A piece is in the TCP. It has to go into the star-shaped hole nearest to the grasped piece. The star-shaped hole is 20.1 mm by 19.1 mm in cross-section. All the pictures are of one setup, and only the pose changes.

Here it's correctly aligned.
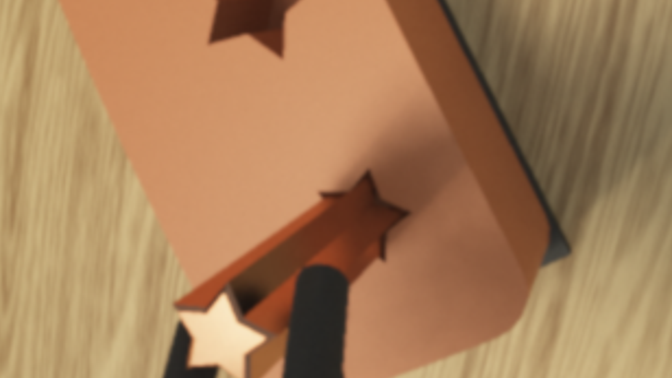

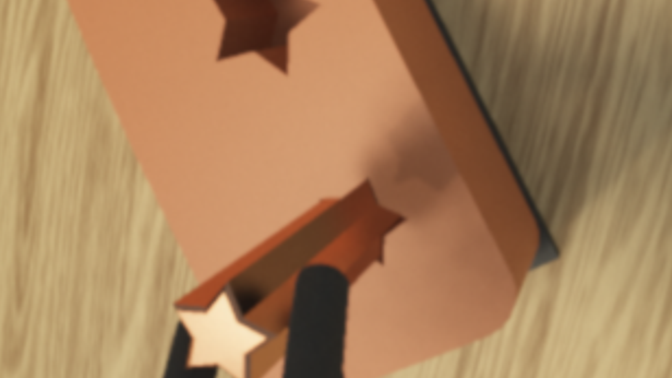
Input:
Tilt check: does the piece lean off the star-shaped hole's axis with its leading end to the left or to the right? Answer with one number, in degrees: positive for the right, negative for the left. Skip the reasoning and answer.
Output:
0
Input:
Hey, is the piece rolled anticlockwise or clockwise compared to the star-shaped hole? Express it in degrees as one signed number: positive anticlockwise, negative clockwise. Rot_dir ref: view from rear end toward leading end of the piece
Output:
0
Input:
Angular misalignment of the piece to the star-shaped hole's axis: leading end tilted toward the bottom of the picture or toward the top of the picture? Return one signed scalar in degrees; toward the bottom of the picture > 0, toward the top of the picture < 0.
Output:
0
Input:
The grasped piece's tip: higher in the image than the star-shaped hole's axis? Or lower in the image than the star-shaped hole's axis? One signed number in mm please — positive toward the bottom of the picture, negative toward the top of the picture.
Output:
-4.7
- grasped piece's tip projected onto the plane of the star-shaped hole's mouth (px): [378, 203]

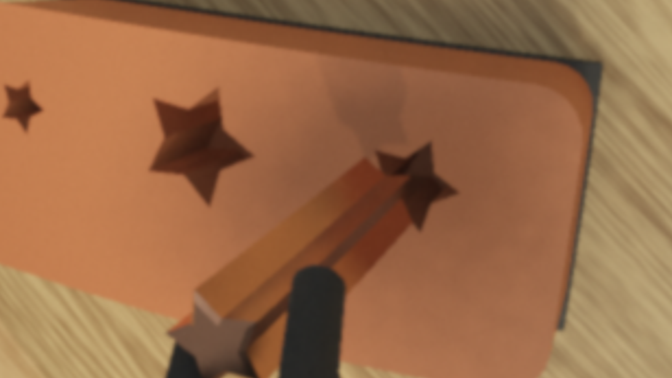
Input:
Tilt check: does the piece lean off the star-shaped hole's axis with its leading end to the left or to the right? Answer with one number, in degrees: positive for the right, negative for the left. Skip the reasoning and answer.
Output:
5
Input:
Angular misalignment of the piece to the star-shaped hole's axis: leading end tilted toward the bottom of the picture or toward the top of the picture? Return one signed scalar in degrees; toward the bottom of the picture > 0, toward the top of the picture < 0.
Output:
-6
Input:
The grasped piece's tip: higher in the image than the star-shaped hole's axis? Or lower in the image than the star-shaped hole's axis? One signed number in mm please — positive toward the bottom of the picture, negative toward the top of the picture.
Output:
-0.3
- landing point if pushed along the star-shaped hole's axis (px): [395, 182]

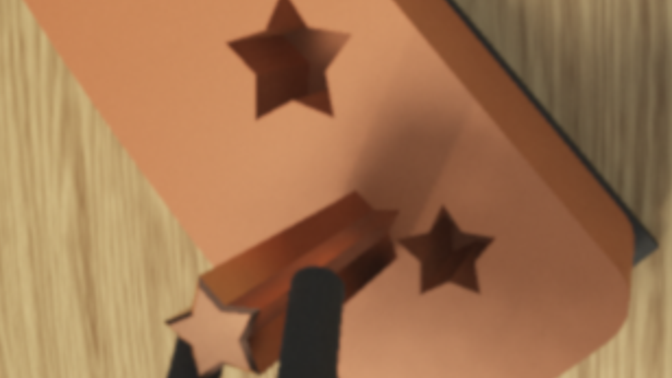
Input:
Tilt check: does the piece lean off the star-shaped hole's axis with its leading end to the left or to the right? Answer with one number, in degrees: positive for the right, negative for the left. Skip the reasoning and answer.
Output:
1
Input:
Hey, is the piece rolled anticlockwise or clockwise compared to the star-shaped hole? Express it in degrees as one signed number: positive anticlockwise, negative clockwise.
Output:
11
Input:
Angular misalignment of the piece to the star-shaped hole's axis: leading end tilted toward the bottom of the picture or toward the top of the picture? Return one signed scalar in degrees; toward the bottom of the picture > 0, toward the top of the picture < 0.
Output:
2
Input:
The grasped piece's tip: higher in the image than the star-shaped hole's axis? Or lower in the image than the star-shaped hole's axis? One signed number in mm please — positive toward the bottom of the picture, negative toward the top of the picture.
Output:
-4.3
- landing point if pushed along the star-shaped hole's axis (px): [368, 228]

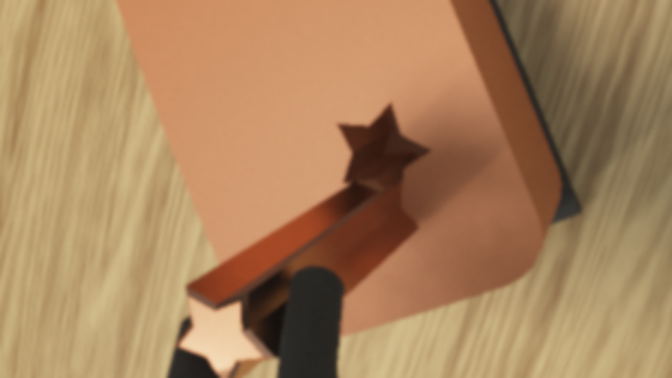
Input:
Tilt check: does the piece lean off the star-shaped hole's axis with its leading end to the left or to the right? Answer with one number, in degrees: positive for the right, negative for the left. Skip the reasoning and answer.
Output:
4
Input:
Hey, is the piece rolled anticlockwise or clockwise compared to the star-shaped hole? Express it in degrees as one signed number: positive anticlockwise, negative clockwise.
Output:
-19
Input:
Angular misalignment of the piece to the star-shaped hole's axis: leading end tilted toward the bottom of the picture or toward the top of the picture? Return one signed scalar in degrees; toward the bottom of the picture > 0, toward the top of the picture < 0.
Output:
-1
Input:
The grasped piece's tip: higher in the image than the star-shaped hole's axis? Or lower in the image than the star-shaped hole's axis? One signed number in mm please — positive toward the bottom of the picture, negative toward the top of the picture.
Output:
12.2
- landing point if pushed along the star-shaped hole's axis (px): [382, 212]

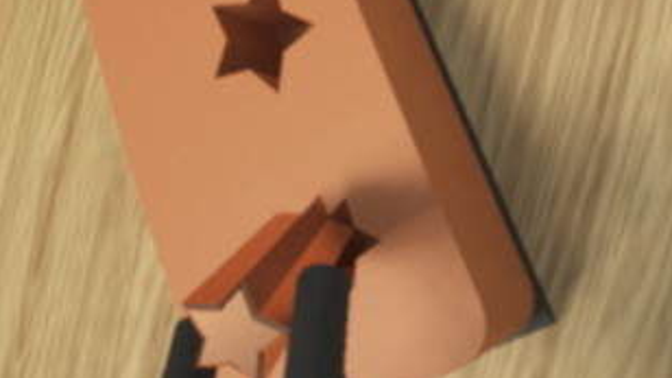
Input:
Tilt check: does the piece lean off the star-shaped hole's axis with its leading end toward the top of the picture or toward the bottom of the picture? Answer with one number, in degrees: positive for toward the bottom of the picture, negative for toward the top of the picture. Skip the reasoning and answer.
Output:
-12
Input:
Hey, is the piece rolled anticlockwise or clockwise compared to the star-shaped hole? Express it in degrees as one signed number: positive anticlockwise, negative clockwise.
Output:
0
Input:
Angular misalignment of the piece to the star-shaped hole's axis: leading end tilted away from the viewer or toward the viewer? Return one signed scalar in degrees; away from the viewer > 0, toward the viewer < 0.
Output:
15
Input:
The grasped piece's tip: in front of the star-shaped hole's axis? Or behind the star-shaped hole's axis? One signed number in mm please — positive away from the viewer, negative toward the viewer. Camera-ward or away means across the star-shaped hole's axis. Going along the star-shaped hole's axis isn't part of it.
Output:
0.9
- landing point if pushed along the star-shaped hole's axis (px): [330, 230]

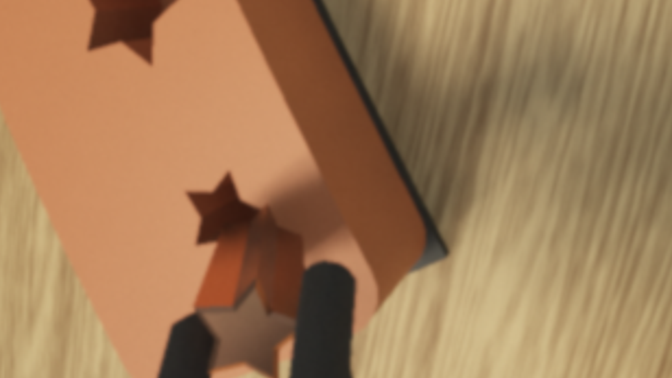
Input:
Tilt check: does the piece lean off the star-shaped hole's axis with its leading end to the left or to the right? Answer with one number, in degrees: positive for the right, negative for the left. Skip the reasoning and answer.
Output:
-22
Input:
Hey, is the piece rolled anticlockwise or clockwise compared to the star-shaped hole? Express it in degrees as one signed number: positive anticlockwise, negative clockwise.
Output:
0
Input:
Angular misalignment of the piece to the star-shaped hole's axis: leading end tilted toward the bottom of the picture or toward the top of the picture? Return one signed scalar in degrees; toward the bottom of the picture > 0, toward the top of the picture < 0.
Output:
6
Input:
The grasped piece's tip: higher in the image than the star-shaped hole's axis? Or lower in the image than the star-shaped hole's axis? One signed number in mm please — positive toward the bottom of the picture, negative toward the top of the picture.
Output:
3.2
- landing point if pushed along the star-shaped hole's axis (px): [269, 235]

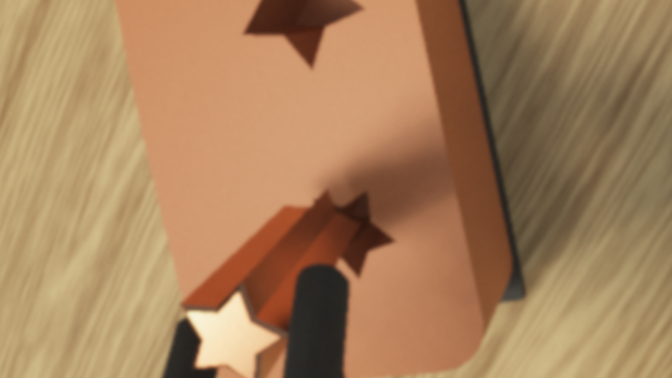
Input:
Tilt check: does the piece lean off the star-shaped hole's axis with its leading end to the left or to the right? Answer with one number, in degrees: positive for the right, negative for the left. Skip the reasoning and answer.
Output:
-9
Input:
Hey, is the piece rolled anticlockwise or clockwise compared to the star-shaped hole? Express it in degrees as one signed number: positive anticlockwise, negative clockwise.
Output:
13
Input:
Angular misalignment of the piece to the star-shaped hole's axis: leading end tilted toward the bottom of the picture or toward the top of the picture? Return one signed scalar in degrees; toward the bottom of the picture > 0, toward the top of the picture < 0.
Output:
3
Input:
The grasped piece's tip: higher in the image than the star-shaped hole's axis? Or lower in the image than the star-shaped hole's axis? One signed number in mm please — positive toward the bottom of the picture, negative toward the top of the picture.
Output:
-3.6
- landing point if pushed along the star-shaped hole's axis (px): [333, 215]
